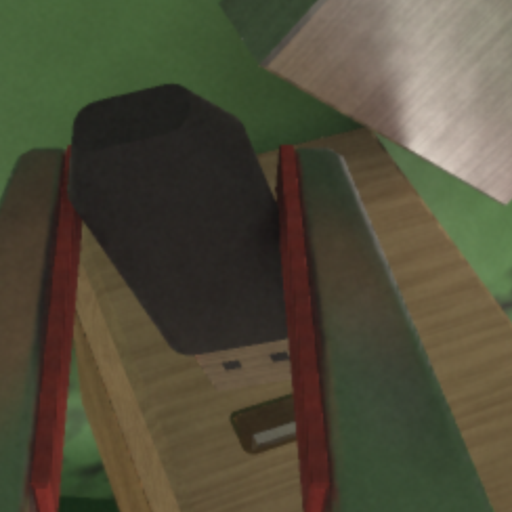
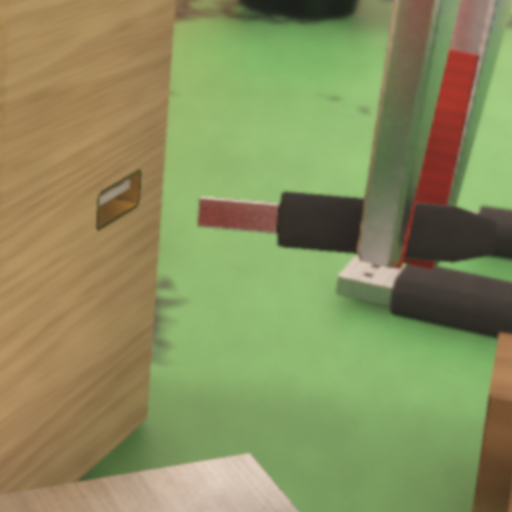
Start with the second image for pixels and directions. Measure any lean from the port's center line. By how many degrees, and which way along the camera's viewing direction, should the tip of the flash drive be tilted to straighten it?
18° away from the camera
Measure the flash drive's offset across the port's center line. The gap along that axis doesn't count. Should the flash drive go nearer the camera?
Yes
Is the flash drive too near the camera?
No
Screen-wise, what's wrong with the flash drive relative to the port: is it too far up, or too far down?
It's too far up on the screen.
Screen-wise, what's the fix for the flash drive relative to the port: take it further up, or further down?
Take it further down on the screen.
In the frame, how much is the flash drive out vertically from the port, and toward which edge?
1 mm, toward the top edge
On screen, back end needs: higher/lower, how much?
Lower, 8°
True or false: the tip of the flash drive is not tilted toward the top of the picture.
True
